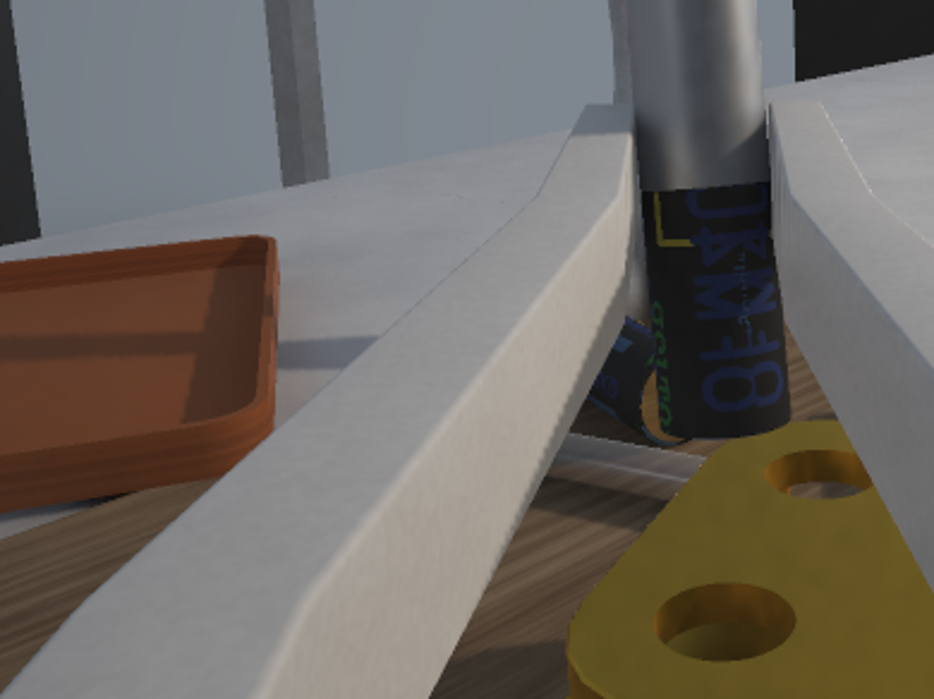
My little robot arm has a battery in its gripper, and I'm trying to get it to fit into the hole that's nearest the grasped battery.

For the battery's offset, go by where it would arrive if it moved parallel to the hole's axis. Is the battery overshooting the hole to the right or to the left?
right
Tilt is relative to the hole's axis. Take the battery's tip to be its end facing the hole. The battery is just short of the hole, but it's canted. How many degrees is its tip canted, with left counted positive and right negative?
-2°
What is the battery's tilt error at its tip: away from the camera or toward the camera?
The tip is off by 10° toward the camera.
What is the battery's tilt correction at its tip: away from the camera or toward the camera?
The tip needs 10° away from the camera.
